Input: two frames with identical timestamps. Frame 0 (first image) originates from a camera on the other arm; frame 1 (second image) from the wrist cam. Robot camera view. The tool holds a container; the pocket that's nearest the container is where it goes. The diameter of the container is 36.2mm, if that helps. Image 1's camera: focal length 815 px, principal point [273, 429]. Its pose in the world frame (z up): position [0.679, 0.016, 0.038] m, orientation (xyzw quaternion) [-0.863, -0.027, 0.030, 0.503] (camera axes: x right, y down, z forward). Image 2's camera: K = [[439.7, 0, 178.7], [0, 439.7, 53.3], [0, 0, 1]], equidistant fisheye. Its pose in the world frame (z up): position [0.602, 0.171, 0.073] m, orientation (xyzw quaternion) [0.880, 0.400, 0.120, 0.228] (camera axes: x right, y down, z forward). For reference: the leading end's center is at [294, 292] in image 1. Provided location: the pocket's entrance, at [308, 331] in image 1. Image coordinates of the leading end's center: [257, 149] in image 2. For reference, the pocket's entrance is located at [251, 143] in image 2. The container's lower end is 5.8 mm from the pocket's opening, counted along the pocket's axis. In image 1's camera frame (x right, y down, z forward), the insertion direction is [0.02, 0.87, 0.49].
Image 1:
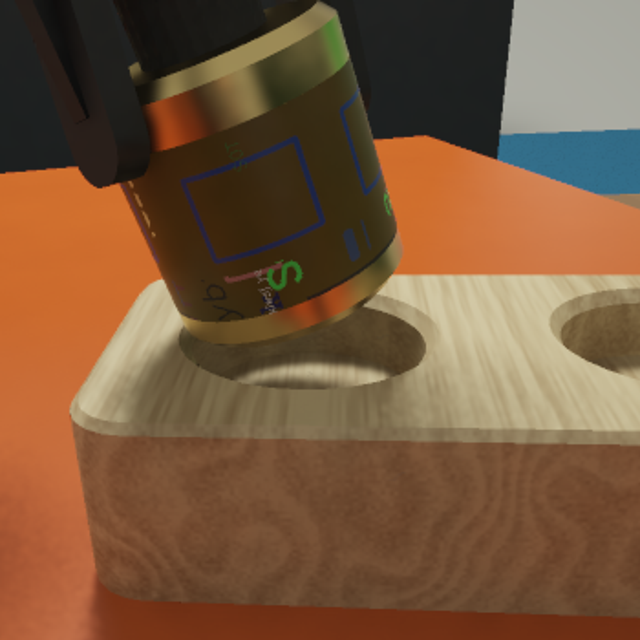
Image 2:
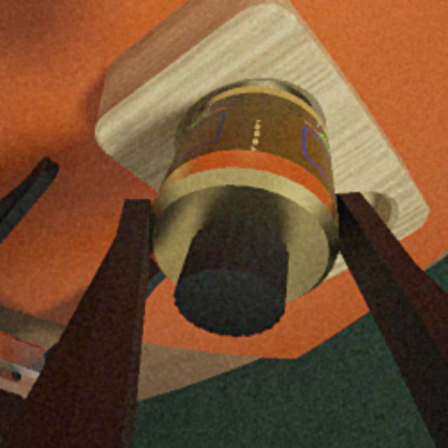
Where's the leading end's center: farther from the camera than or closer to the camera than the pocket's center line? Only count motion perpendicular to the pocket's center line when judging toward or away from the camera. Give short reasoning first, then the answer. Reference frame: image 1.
Image 1: leading end at [294, 292], pocket at [308, 331]
Image 2: leading end at [257, 149], pocket at [251, 143]
Let g be the gap along the axis, d the offset away from image 1's camera, and s the offset to the right in image 1
s ≈ -2.1 mm
In image 1 it looks 6.2 mm out along the axis: 0.92 g + 0.39 d = 6.2
In image 2 it looks 1.0 mm across the axis (right is positive): 0.88 d + 0.47 s = 1.0
Solving: g = 5.8 mm, d = 2.3 mm
Answer: Farther
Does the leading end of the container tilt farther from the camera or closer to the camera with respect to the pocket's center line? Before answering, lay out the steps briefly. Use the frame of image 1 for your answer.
If it were straight, the container would be seen about 70° from end-on
It's seen about 67° from end-on
Its back end leans 70 - 67 = 3° closer to the camera, so its leading end points farther from the camera
Answer: Farther
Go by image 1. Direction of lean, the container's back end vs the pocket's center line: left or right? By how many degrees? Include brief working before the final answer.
Leading end at [294, 292]
30 mm back along its center line: [225, 104]
If it were straight, that would be at [292, 88]
The difference has a component of 66.5 px left
At about 7.13 px/mm, that's 66.5 / 7.13 = 9.3 mm
Its back end leans asin(9.3 / 30) = 18° that way, so its leading end points right
Answer: 18° left
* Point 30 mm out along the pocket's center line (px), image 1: [307, 134]
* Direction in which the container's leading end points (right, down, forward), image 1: [0.34, 0.79, 0.52]
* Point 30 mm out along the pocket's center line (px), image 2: [272, 233]
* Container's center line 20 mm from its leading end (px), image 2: [249, 196]
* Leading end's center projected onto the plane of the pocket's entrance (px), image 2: [253, 134]
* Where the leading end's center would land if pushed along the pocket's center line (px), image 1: [295, 326]
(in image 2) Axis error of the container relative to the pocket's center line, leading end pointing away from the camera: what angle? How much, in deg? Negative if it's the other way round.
14
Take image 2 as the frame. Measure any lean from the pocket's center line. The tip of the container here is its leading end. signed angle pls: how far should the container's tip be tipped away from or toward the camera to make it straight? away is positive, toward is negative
-14°
